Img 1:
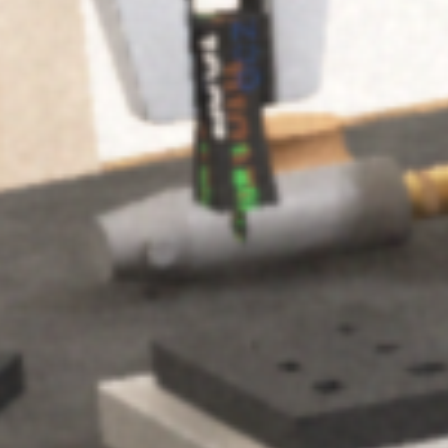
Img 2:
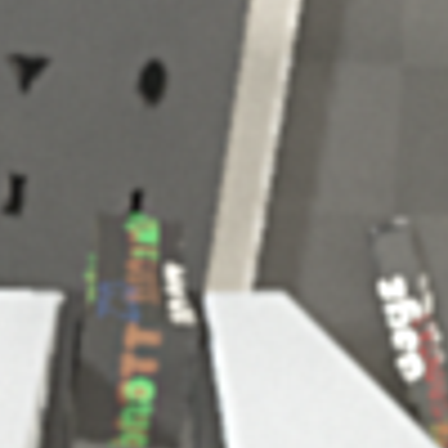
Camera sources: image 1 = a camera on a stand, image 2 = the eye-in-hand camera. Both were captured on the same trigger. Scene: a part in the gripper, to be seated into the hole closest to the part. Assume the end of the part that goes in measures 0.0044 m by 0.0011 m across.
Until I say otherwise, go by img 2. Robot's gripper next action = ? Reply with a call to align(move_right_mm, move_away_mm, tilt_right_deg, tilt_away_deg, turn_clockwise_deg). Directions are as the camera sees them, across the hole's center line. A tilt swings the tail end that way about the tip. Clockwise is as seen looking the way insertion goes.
align(0.2, 0.0, 0, 0, 0)
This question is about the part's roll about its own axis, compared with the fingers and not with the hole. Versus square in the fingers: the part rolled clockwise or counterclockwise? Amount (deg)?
Unclear from this view: probably between 10 deg clockwise and 19 deg counterclockwise. I'd look again from closer, or from another side.
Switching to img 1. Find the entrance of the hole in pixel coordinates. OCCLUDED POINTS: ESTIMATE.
(251, 346)
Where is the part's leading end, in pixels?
(240, 241)
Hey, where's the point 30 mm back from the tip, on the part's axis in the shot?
(218, 28)
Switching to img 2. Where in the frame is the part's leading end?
(134, 251)
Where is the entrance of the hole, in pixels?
(135, 209)
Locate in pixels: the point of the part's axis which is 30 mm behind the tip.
(133, 376)
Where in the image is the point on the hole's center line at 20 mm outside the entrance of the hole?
(135, 267)
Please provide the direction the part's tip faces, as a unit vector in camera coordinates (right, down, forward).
[-0.02, -0.41, 0.91]
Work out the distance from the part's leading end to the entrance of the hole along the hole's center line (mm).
15.0 mm
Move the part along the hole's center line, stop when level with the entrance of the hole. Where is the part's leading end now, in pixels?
(134, 209)
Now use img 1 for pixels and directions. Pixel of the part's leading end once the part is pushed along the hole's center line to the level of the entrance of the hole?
(251, 346)
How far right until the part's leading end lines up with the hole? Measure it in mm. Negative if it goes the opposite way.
-0.1
